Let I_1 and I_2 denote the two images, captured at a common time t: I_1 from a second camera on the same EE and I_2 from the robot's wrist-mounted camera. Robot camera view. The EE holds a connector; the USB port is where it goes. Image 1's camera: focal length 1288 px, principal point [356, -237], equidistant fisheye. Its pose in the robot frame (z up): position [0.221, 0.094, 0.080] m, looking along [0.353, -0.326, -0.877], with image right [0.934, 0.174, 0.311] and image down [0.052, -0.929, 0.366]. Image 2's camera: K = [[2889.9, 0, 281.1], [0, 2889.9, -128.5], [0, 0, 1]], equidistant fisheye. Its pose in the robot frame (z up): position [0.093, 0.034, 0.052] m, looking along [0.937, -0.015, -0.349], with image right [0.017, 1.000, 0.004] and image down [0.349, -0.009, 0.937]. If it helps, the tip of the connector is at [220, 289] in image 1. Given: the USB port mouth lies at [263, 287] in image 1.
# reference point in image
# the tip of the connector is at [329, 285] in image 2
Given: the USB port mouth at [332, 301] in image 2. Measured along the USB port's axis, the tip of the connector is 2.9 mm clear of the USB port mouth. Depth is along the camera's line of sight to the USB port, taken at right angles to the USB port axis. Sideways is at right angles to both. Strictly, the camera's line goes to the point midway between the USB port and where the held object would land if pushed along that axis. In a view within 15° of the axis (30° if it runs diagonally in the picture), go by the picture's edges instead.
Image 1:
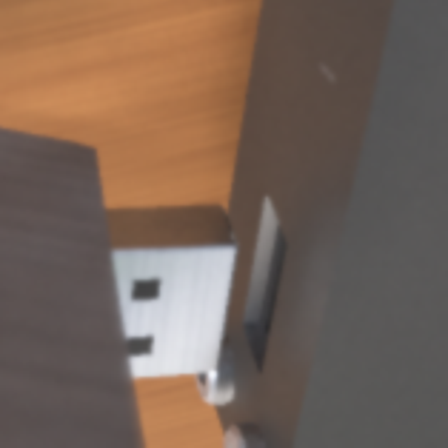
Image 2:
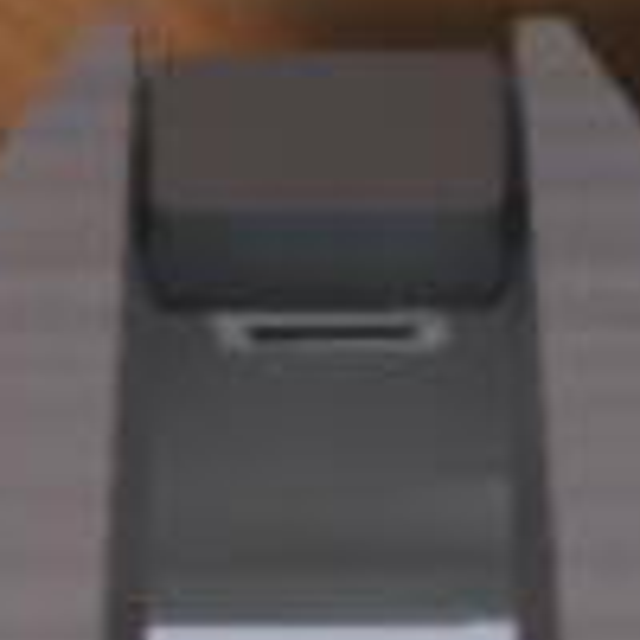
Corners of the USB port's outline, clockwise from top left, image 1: [266, 193], [287, 244], [260, 377], [242, 325]
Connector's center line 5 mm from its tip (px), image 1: [146, 294]
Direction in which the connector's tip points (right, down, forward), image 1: [0.93, 0.05, 0.35]
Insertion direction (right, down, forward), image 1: [0.93, 0.05, 0.35]
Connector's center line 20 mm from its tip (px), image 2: [328, 193]
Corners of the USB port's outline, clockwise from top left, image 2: [214, 255], [449, 253], [451, 346], [214, 349]
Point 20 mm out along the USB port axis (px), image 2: [332, 213]
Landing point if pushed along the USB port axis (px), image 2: [329, 296]
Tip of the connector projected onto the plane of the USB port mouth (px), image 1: [262, 286]

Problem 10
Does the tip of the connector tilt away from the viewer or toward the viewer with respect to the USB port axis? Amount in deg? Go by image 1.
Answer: 0°
